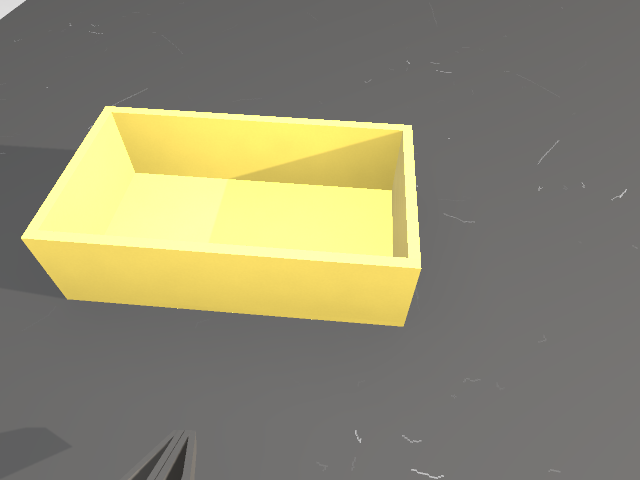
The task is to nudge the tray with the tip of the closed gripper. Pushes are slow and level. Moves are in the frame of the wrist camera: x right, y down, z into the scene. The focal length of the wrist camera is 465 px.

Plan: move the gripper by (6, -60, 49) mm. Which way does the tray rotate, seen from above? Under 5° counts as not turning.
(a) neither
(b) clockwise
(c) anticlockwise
a

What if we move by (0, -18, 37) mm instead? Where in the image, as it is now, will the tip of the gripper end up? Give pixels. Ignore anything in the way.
(215, 347)
